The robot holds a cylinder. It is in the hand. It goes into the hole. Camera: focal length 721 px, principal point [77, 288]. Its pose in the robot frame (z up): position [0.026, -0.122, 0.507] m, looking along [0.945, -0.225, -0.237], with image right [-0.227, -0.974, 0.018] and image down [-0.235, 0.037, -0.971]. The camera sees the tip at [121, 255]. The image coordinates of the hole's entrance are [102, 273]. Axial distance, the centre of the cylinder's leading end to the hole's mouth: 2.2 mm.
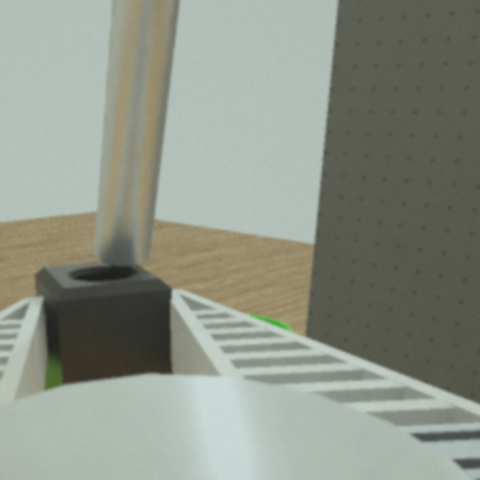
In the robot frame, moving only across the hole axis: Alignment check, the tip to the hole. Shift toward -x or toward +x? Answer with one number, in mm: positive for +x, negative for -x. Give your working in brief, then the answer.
Move to the right ≈ -5.2 mm, along [-0.26, -0.96, 0.07]
Move further from the camera ≈ -10.6 mm, along [0.96, -0.26, 0.00]
x: -5.2 × -0.26 + -10.6 × 0.96 = -8.8 mm
Final answer: -8.8

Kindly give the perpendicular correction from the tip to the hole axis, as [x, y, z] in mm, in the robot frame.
[-8.9, 7.8, -0.4]

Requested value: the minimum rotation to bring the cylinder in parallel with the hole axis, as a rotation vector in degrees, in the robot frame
[-2, 18, -1]

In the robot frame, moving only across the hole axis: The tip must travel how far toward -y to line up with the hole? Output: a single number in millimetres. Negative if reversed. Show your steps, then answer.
Move to the right ≈ -5.2 mm, along [-0.26, -0.96, 0.07]
Move further from the camera ≈ -10.6 mm, along [0.96, -0.26, 0.00]
y: -5.2 × -0.96 + -10.6 × -0.26 = 7.7 mm
Final answer: -7.7

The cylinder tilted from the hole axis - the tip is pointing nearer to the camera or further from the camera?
further

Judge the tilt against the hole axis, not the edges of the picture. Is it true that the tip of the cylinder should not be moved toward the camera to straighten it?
No

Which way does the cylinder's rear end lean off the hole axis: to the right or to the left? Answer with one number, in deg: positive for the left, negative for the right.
-7

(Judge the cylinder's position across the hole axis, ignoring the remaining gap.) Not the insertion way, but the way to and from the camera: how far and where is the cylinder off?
10.6 mm too far from the camera

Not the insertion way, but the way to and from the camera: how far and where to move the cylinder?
10.6 mm closer to the camera

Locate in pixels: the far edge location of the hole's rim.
[102, 267]

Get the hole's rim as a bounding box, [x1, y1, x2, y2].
[72, 266, 132, 280]

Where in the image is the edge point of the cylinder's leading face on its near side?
[121, 267]

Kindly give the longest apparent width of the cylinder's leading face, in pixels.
49 px

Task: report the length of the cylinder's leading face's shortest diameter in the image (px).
23 px

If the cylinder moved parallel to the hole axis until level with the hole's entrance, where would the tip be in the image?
[122, 263]
